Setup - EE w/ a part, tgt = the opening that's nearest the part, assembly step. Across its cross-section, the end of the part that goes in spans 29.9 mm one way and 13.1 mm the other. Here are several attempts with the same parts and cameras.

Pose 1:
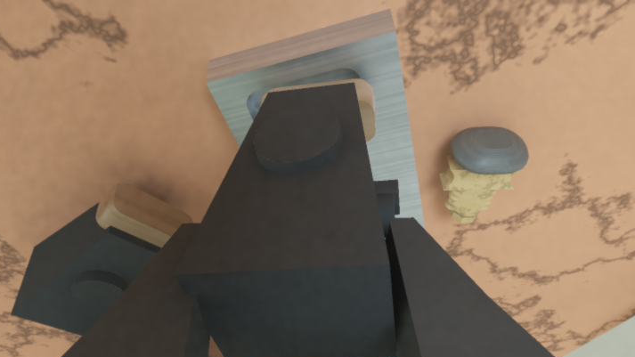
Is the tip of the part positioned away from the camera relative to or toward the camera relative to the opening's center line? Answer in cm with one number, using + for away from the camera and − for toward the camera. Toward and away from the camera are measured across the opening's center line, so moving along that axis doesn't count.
-0.09
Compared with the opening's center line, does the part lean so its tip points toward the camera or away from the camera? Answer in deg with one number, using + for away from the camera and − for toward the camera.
5
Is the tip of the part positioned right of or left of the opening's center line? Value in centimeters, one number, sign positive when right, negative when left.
0.35

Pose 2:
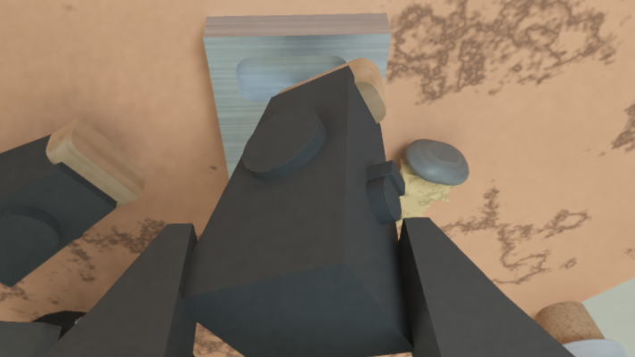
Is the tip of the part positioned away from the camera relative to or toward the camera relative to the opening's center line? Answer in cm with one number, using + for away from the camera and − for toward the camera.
-0.45
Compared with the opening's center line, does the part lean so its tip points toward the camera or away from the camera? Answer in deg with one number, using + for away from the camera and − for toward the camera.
1
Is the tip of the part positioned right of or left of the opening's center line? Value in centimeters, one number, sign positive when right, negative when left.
0.98

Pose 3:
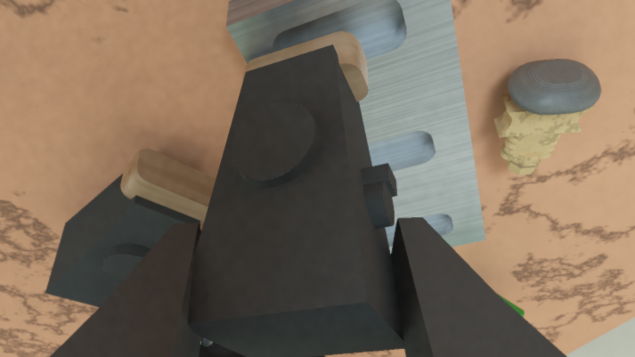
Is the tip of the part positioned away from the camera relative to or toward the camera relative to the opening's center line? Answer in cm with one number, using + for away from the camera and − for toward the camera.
0.43
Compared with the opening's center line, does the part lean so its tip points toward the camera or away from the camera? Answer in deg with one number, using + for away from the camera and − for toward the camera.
-8
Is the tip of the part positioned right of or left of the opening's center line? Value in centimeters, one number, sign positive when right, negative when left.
-0.87
